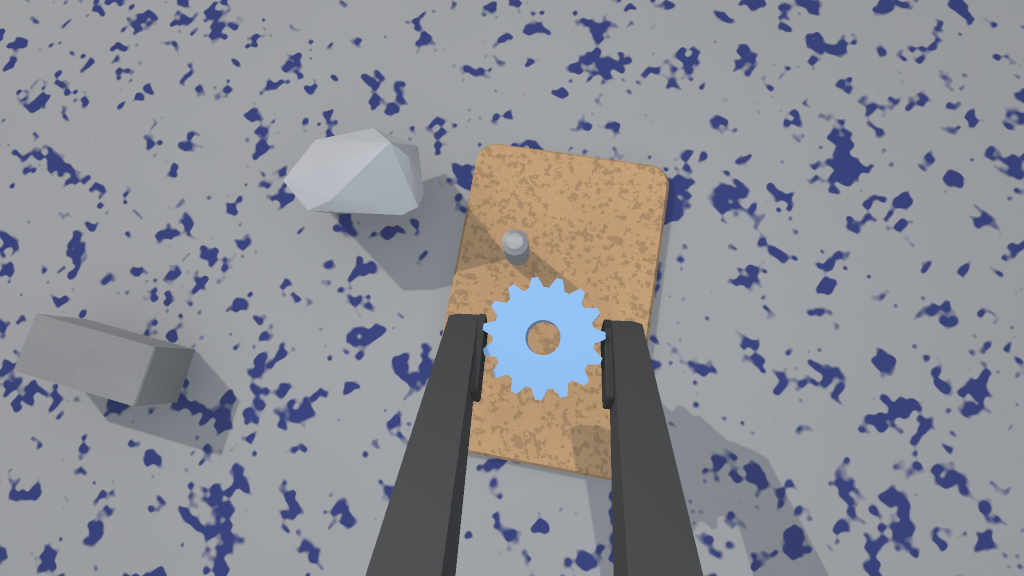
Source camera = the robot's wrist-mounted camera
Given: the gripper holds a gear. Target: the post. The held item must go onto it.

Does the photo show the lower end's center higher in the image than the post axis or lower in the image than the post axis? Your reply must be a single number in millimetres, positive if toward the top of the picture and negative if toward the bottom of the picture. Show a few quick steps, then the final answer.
Lower end at [544, 339], post at [514, 240]
Gap along the axis ≈ 15.0 mm
Pushed straight on, it lands at [544, 342]
Its miss has a component of 101.7 px toward the bottom of the picture
Scale that way ≈ 3.36 px/mm
Offset = 101.7 / 3.36 = 30.3 mm
=> -30.3
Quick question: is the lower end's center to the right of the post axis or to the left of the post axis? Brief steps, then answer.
Lower end at [544, 339], post at [514, 240]
Gap along the axis ≈ 15.0 mm
Pushed straight on, it lands at [544, 342]
Its miss has a component of 28.7 px right
Scale that way ≈ 3.41 px/mm
Offset = 28.7 / 3.41 = 8.4 mm
=> right
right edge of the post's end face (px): [522, 240]
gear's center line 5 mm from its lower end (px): [543, 338]
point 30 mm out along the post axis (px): [508, 209]
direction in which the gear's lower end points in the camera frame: [0.12, 0.15, 0.98]
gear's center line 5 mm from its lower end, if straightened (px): [544, 337]
